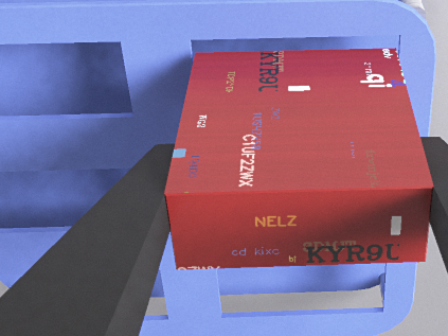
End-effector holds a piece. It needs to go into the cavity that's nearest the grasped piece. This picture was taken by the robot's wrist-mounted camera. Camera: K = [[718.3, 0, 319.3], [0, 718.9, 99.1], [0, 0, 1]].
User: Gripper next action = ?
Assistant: It's lined up and straight, so slide it straight in.

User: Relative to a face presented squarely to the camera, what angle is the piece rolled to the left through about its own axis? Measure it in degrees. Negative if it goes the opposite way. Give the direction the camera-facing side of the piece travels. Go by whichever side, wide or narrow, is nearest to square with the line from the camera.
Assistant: 0
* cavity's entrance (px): (296,76)
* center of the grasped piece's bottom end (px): (296,83)
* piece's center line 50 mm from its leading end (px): (300,230)
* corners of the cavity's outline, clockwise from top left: (189,40), (400,35), (396,110), (197,115)
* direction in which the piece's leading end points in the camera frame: [-0.04, -0.54, 0.84]
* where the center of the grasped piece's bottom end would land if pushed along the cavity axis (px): (296,79)
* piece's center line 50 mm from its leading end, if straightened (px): (300,230)
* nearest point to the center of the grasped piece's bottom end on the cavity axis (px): (296,80)
